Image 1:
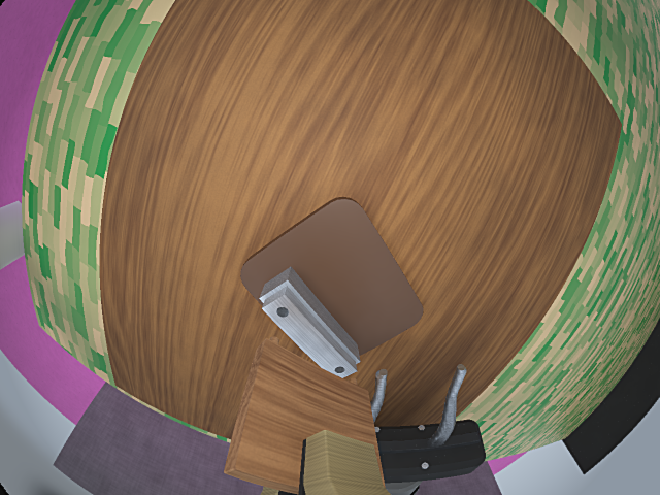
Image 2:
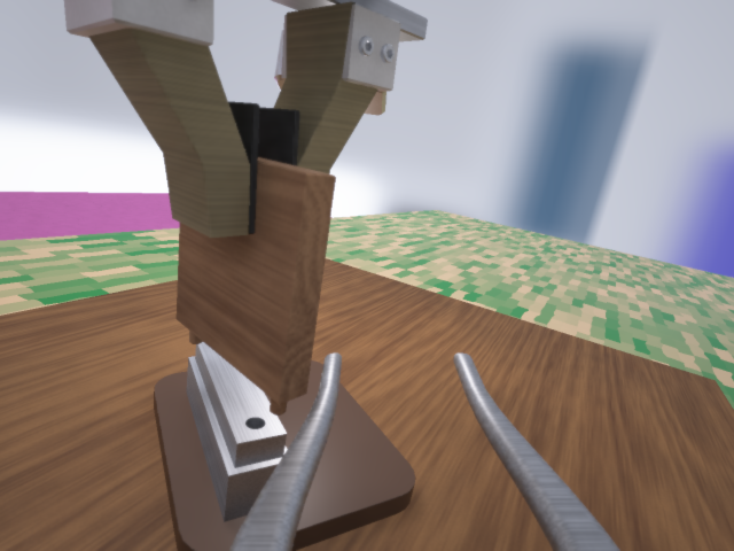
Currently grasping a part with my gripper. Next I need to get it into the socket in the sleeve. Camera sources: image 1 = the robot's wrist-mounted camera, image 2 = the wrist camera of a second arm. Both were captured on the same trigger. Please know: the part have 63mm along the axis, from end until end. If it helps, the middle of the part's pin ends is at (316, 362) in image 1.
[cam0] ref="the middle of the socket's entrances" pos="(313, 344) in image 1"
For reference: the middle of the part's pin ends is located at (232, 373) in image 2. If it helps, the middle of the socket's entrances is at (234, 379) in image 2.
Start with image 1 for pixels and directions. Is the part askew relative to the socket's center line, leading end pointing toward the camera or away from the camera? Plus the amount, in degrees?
1 degree toward

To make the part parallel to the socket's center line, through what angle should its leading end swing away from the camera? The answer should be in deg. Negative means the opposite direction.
1

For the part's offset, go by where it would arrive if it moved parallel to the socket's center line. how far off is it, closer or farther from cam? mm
farther, 6.2 mm

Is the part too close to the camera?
No.

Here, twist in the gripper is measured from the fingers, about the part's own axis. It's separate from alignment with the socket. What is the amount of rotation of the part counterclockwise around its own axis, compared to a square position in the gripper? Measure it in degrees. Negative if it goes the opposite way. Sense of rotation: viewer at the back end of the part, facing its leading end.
1

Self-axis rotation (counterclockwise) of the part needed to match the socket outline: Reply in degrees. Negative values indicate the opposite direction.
-17

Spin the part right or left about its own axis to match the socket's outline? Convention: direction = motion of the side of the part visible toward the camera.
right

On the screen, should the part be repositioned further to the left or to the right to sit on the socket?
It should be repositioned further to the left.
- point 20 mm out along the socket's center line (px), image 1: (312, 375)
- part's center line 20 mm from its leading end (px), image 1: (315, 395)
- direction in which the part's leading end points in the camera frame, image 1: [-0.04, -0.34, 0.94]
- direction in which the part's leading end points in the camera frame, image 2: [-0.16, 0.95, 0.28]
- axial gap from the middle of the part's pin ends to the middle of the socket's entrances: 6.0 mm
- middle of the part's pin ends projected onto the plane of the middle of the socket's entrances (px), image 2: (230, 390)
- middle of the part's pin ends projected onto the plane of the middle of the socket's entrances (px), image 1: (316, 353)
